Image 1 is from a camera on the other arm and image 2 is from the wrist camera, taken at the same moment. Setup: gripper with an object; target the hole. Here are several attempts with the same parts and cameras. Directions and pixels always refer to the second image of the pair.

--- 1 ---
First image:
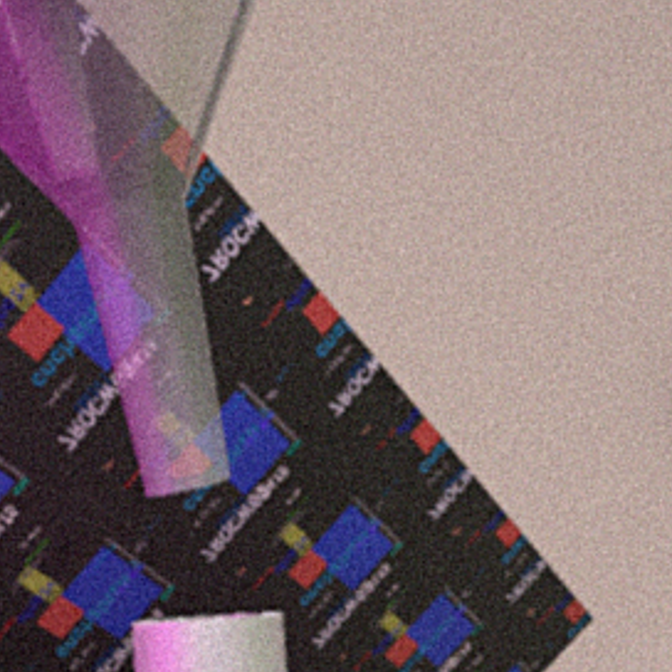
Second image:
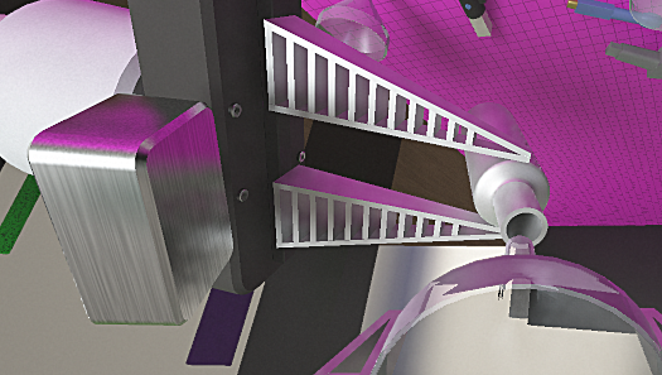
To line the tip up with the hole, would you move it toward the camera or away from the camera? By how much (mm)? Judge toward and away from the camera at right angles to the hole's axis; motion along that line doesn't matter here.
2.9 mm away
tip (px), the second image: (519, 248)

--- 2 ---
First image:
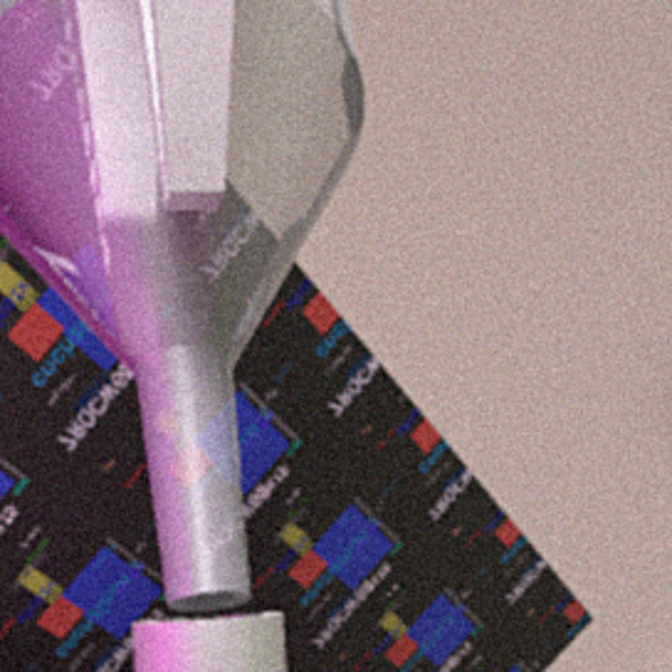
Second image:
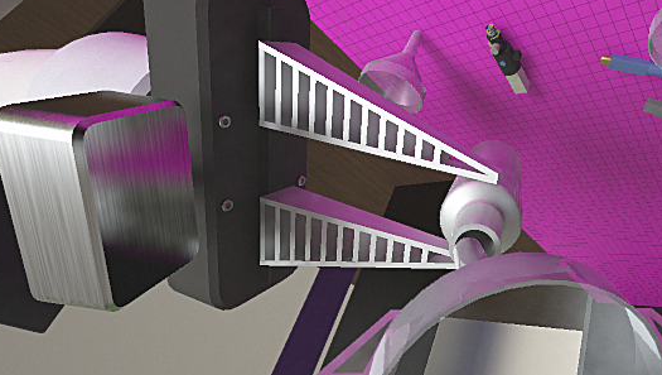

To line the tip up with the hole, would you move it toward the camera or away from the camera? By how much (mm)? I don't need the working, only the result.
0.5 mm toward
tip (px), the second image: (467, 250)

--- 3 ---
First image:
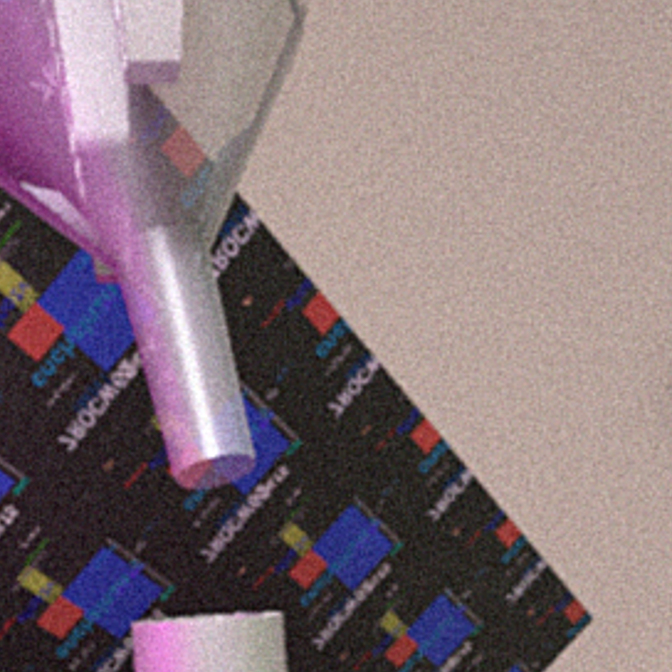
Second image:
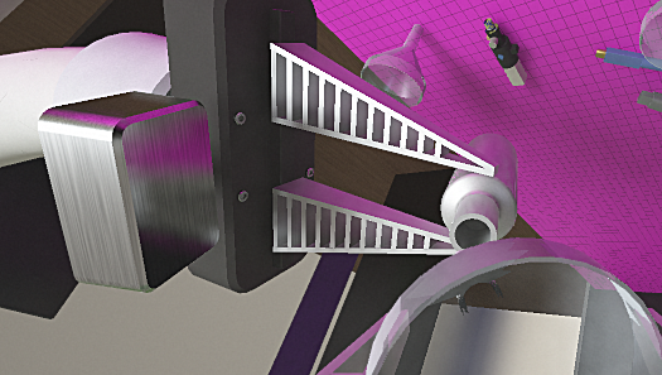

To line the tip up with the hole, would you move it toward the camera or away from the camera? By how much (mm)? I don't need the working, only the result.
2.0 mm toward
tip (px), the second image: (464, 262)

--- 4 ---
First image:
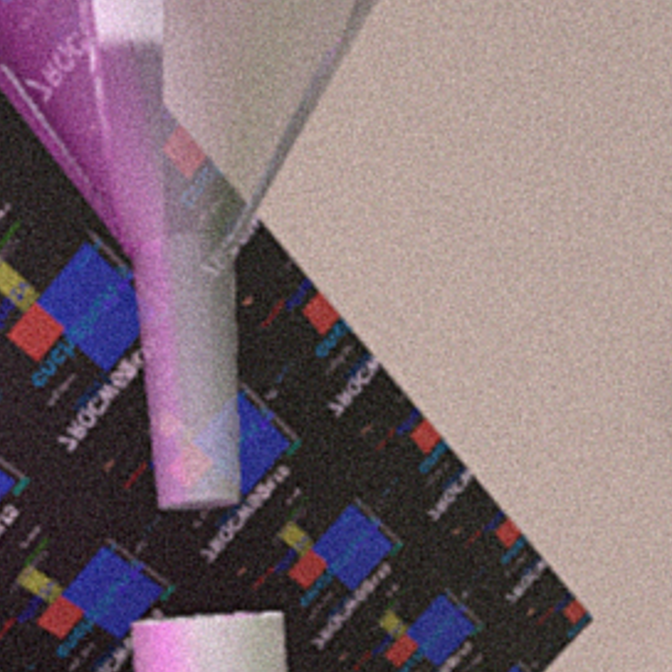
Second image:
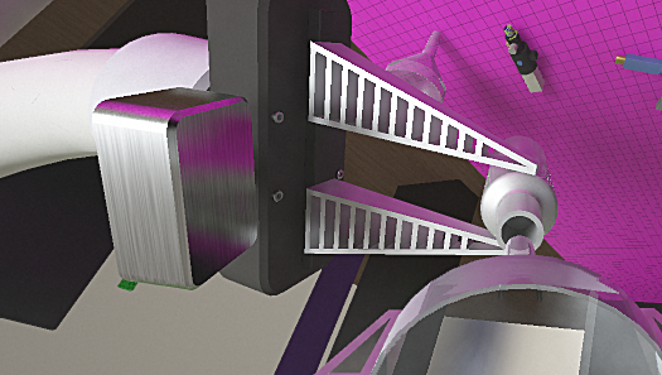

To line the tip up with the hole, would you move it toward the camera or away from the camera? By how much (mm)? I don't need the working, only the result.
0.0 mm
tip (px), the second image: (519, 248)

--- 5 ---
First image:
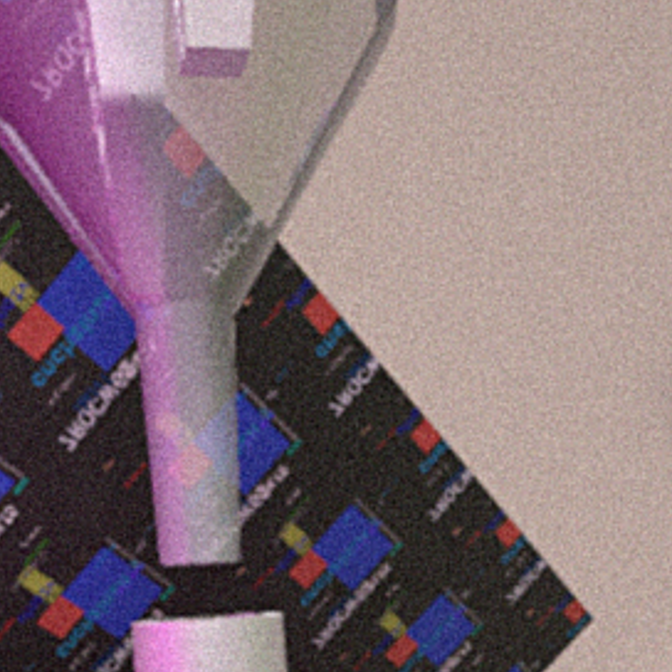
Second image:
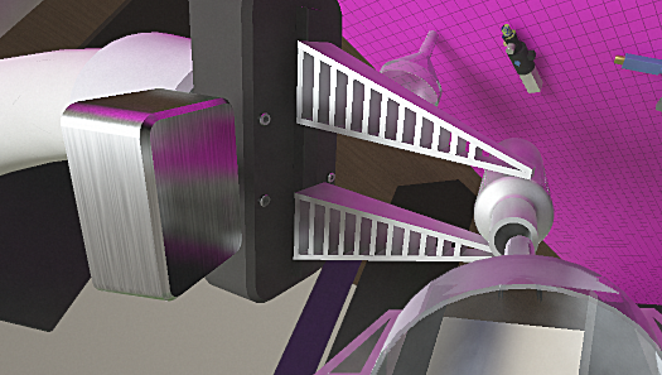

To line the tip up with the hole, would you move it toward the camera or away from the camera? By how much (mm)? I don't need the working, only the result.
0.0 mm
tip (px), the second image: (519, 248)

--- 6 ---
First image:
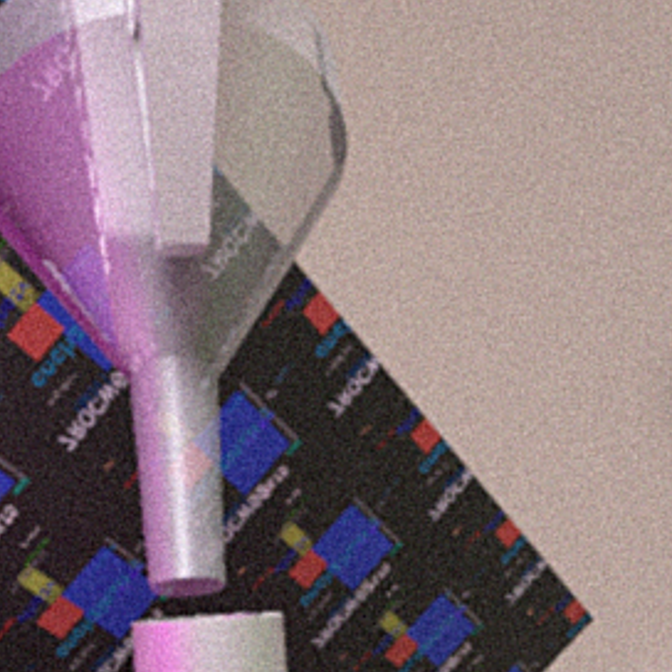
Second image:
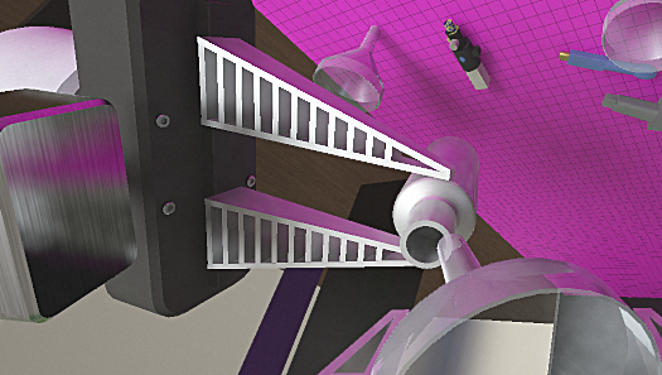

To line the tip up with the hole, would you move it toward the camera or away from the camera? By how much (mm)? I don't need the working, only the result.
2.8 mm away
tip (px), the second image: (451, 246)
